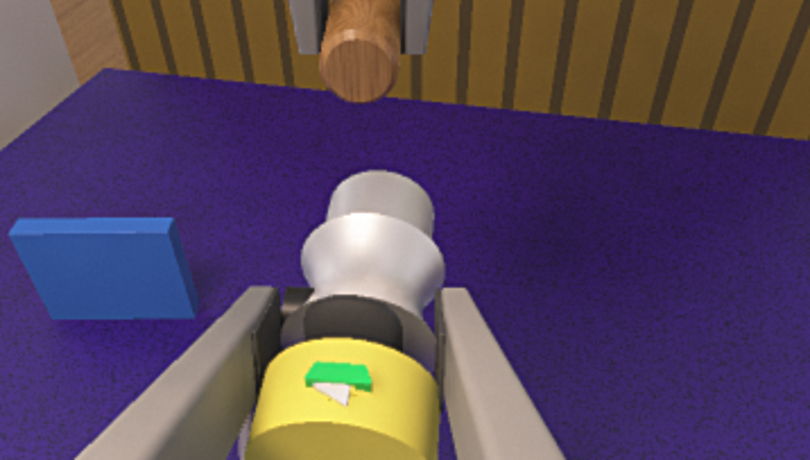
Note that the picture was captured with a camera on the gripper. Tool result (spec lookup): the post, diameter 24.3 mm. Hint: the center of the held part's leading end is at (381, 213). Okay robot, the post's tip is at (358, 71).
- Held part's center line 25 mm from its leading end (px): (371, 276)
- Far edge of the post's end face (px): (355, 101)
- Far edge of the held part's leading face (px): (376, 250)
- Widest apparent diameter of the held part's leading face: 104 px
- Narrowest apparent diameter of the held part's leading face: 80 px
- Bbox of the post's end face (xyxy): [324, 39, 391, 101]
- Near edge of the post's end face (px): (361, 39)
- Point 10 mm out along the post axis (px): (355, 89)
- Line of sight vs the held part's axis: 40.9°
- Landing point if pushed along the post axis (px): (388, 126)
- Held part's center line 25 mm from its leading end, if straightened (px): (376, 276)
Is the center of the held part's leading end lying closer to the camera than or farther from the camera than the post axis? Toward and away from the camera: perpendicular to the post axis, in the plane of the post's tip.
Farther
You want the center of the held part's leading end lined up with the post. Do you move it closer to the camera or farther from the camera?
Closer
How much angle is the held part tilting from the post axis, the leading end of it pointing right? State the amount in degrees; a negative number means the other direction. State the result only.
3.1
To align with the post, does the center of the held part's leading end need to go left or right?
Left
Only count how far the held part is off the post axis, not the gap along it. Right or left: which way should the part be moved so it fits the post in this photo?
left
